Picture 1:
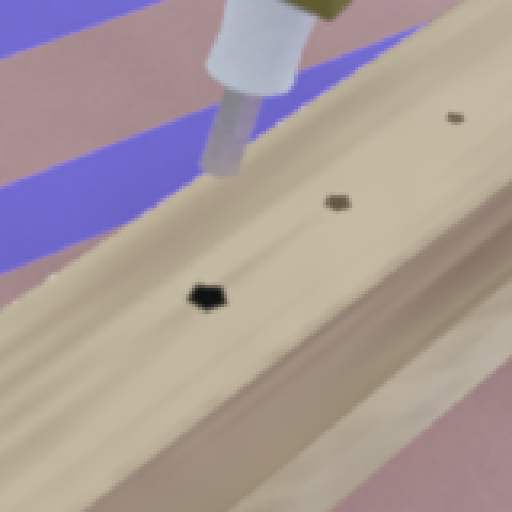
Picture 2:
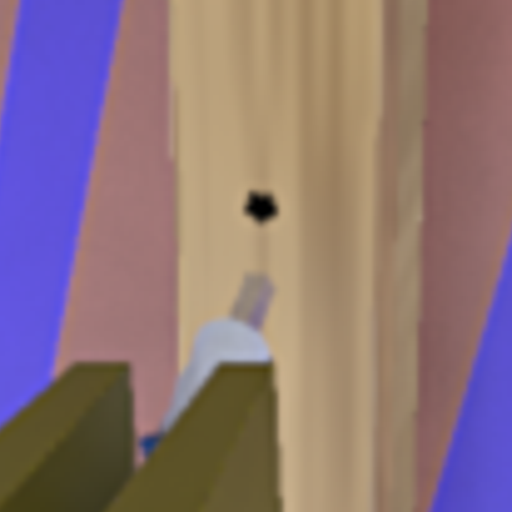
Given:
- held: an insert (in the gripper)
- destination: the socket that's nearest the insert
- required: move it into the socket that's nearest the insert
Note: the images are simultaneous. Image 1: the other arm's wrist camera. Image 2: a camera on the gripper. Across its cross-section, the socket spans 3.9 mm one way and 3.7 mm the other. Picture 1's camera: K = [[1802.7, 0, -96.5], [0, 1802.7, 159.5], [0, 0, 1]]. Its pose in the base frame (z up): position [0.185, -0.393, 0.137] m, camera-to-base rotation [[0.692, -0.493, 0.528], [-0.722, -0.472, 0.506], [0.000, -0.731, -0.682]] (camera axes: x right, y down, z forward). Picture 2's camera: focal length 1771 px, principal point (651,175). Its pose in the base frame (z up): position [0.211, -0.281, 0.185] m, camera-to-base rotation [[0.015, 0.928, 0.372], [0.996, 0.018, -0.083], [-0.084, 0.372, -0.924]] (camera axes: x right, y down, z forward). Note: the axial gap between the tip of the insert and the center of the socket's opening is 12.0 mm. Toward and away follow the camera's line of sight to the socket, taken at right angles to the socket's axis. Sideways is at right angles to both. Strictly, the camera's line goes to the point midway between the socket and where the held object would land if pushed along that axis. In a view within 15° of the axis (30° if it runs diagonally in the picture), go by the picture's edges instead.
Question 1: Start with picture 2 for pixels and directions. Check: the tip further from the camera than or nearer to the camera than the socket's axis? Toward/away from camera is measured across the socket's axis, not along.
further

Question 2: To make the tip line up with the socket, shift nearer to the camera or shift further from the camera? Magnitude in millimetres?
2 mm nearer

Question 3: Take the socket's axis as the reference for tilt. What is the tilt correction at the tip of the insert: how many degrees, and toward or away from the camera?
16° away from the camera

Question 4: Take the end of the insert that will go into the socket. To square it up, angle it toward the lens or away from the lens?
Away from the lens

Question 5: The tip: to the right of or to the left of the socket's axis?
right

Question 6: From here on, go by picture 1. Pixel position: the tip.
(217,168)

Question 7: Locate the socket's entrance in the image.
(207,297)

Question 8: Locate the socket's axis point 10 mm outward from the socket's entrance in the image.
(212,212)

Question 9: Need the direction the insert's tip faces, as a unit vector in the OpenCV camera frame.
[-0.19, 0.83, 0.52]

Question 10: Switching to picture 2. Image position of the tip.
(258,283)

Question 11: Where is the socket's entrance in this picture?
(261,207)

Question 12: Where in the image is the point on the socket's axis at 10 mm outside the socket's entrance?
(241,247)

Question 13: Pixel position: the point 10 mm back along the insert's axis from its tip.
(231,353)

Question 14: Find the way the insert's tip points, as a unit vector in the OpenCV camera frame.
[0.08, -0.61, 0.79]

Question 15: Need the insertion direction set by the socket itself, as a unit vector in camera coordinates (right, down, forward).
[-0.01, -0.38, 0.92]

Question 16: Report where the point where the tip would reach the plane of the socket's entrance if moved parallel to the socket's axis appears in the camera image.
(281,233)

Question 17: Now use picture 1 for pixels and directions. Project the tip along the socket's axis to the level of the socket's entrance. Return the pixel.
(211,271)

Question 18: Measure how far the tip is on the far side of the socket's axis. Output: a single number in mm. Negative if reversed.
3

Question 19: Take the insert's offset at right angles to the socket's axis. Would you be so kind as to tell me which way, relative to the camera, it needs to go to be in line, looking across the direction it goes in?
Toward the camera
